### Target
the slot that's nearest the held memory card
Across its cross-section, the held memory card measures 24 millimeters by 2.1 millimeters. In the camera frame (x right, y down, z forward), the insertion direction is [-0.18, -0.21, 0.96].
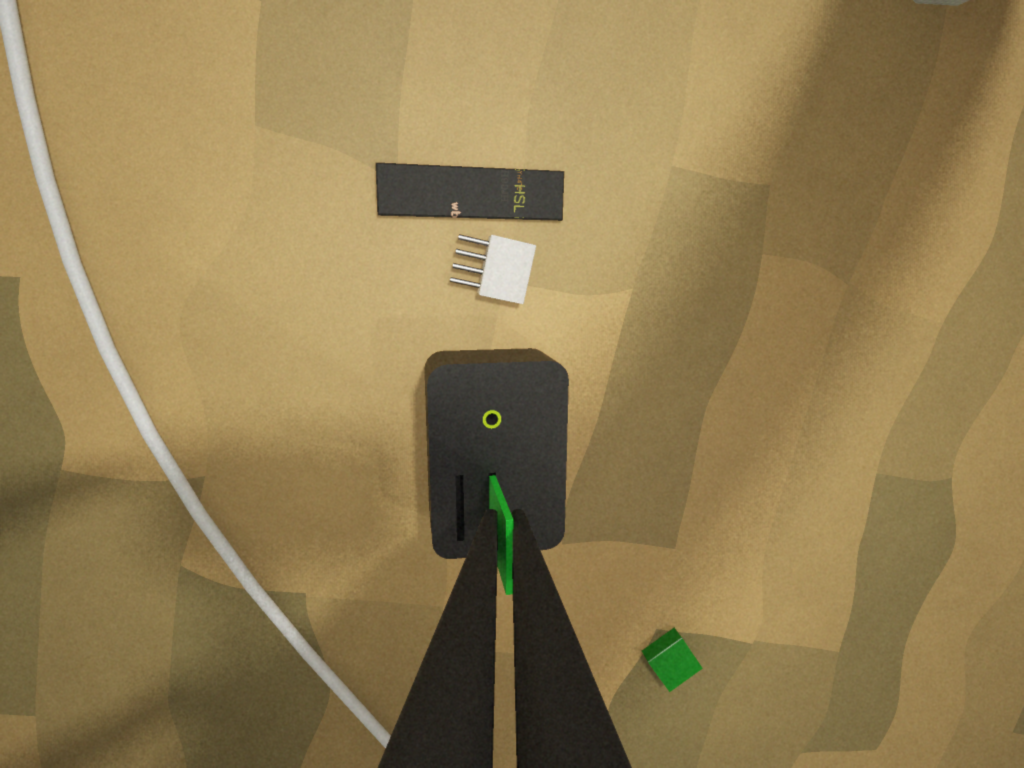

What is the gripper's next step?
It's lined up and straight, so slide it straight in.
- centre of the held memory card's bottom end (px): [492, 507]
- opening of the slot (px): [492, 505]
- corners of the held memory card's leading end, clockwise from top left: [489, 475], [495, 475], [495, 539], [489, 539]
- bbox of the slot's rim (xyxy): [488, 472, 496, 538]
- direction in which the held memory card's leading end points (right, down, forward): [-0.18, -0.21, 0.96]
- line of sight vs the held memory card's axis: 28 degrees
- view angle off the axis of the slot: 27 degrees
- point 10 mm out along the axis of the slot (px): [497, 519]
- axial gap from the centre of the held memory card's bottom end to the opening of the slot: 2 mm
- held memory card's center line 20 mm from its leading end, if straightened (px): [502, 536]
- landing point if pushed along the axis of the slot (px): [491, 505]
